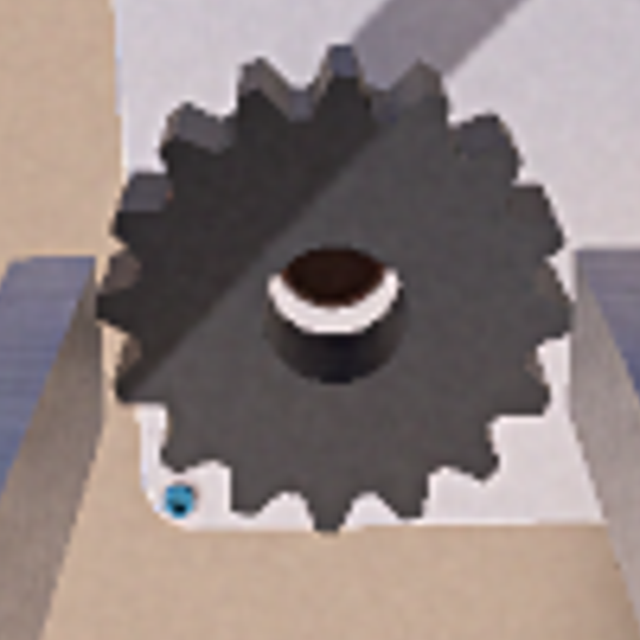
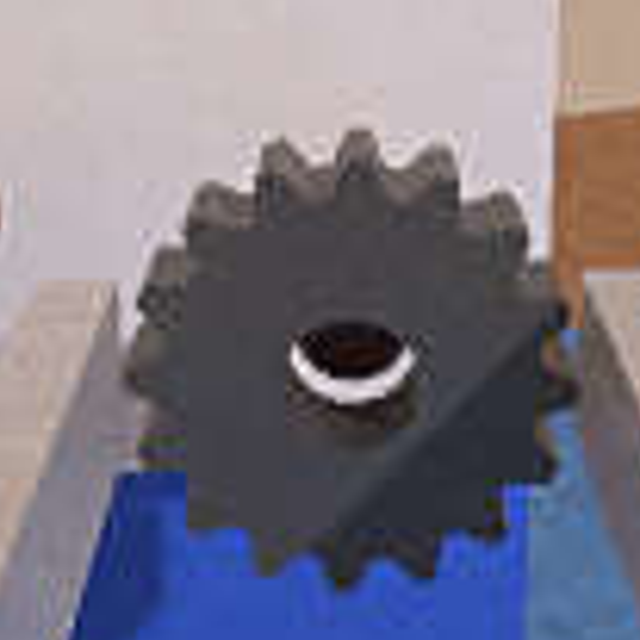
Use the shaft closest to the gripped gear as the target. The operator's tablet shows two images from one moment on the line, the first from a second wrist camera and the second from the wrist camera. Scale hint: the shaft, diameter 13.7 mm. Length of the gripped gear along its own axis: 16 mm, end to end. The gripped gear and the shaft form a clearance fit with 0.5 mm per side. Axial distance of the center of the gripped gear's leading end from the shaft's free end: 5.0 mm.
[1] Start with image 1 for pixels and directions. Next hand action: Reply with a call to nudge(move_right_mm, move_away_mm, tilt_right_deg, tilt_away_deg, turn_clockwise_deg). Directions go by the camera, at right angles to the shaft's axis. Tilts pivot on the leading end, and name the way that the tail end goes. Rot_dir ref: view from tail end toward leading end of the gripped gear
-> nudge(0.0, -0.4, 0, 0, 0)
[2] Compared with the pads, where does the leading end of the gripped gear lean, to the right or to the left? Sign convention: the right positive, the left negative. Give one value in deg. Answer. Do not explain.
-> -1
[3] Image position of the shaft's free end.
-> [332, 254]
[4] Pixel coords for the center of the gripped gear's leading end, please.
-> [333, 270]
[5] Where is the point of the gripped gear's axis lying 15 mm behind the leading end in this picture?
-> [335, 313]
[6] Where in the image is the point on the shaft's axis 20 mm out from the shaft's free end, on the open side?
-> [334, 309]
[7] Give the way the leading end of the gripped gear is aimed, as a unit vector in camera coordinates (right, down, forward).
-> [-0.01, -0.41, 0.91]
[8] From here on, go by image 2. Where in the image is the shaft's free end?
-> [352, 330]
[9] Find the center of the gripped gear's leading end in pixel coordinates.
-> [351, 340]
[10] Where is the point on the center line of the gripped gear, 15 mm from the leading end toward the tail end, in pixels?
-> [351, 384]
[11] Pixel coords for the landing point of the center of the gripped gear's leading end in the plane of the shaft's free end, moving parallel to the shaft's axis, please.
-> [351, 327]
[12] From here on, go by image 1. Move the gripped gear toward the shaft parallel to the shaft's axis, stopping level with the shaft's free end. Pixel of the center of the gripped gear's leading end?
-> [332, 257]
